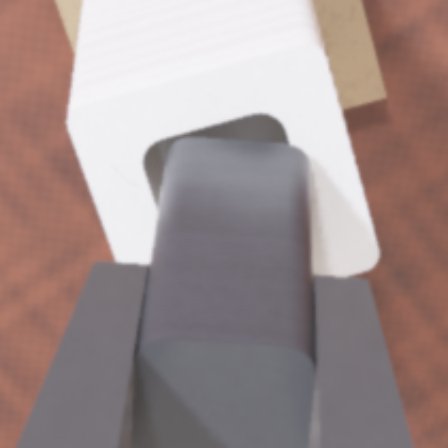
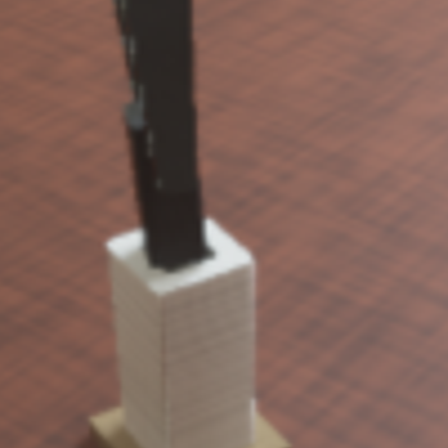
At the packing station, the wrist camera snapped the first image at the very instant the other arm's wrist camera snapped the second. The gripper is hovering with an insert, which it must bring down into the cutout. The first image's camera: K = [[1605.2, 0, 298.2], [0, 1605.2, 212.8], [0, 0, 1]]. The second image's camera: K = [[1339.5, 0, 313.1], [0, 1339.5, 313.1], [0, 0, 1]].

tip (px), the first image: (235, 204)
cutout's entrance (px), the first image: (227, 190)
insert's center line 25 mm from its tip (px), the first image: (224, 379)
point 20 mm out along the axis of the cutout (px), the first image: (238, 311)
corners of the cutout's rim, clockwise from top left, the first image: (134, 145), (279, 105), (317, 234), (178, 272)
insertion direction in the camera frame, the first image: [-0.08, -0.44, 0.89]
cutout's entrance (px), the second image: (179, 251)
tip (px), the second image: (175, 250)
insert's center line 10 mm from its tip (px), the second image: (169, 204)
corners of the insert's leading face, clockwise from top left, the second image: (140, 241), (199, 230), (211, 259), (150, 270)
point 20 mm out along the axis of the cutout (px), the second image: (174, 161)
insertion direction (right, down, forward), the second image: [-0.01, 0.81, 0.59]
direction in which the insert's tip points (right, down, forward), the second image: [0.06, 0.84, 0.54]
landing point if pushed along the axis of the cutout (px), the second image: (175, 253)
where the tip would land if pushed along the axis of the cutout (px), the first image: (235, 200)
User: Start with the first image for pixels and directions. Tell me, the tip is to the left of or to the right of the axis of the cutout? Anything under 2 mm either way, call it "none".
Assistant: none
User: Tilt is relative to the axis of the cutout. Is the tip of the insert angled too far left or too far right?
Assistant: Too far right
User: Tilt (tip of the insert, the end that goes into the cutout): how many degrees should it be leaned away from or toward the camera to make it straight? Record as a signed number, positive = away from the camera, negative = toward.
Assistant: 2°
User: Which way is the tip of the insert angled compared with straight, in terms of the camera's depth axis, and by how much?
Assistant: Toward the camera, 2°
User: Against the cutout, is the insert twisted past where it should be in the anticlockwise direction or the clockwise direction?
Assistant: clockwise
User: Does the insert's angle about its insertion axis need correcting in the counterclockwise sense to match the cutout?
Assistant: Yes.
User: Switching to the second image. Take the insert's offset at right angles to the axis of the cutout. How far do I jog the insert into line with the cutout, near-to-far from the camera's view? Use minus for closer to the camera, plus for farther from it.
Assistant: +1 mm
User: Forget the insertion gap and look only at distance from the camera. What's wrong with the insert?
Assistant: Too close to the camera.
